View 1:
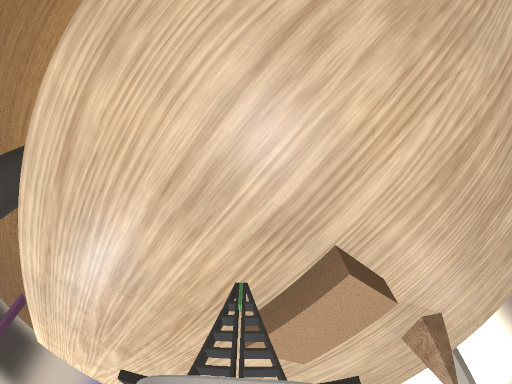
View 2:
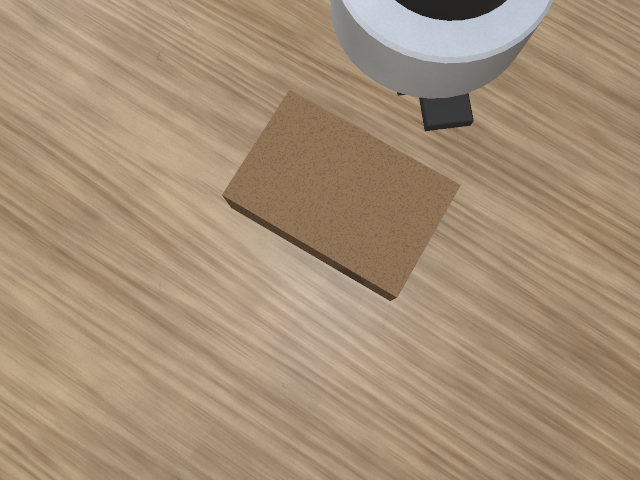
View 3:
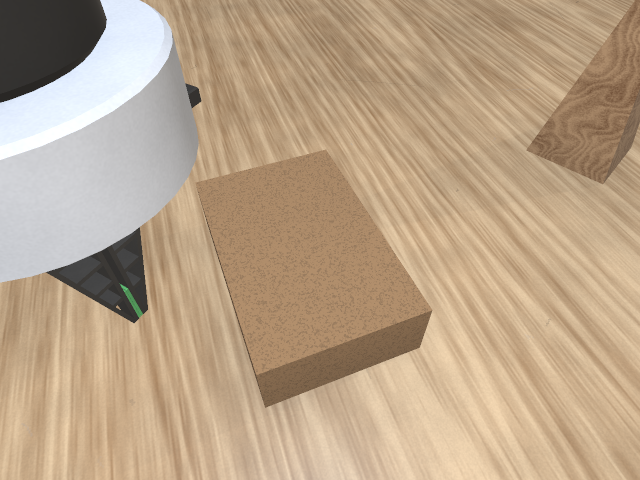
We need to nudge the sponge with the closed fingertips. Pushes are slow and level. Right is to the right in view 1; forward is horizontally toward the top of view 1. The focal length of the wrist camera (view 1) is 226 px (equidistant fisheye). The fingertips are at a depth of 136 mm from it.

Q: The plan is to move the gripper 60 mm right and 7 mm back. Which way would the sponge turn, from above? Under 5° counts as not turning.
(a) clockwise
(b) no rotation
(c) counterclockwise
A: a

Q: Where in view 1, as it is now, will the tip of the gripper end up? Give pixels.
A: [329, 289]

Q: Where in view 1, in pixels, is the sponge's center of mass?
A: [318, 317]

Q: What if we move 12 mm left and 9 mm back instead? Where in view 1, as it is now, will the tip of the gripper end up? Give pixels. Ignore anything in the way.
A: [224, 294]

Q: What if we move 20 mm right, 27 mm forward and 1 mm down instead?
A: [275, 253]
